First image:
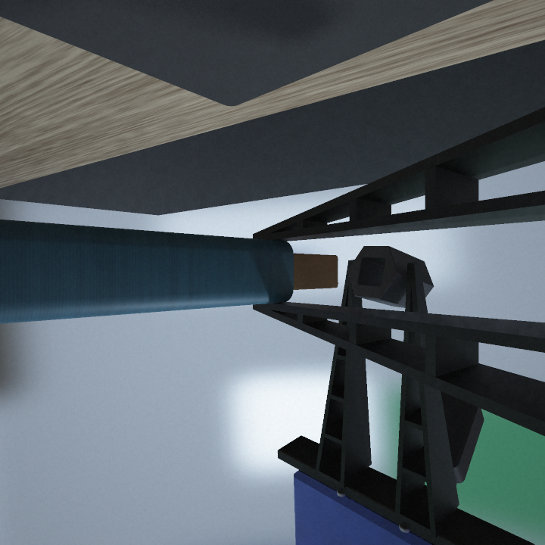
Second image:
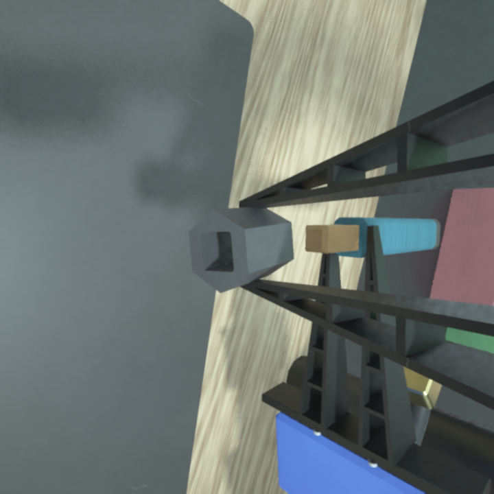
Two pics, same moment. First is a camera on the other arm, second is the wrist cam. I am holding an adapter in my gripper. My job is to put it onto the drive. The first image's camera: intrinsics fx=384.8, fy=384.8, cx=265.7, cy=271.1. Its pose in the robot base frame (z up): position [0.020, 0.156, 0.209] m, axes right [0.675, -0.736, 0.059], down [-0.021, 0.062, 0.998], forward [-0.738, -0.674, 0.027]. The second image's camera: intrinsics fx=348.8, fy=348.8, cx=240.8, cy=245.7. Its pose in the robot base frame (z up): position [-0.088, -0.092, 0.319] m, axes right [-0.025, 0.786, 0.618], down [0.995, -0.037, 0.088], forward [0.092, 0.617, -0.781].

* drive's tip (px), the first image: (328, 271)
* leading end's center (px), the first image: (371, 271)
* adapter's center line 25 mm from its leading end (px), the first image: (401, 282)
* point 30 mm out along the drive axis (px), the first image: (369, 271)
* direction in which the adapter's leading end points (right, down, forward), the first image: [-0.77, -0.21, -0.61]
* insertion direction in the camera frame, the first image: [-0.74, 0.00, -0.67]
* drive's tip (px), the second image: (313, 239)
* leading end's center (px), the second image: (266, 241)
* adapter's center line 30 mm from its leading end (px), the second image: (217, 251)
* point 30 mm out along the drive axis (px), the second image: (268, 241)
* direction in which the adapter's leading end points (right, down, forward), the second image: [0.59, -0.12, 0.80]
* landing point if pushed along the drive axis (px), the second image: (313, 239)
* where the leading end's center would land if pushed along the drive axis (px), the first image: (328, 271)
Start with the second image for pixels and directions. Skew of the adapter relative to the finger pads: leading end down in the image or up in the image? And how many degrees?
up, 7.0°
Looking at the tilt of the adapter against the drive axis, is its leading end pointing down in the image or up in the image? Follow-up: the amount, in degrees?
up, 5.1°
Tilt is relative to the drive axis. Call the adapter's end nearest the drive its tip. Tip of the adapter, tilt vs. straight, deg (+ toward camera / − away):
-11.7°
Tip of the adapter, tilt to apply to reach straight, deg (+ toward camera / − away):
11.7°
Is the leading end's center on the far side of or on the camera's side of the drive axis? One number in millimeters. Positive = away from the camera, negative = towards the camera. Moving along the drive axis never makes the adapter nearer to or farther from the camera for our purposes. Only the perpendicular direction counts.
0.0
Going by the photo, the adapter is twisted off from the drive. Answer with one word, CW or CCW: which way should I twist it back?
CW
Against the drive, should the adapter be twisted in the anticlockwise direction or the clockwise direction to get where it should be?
clockwise
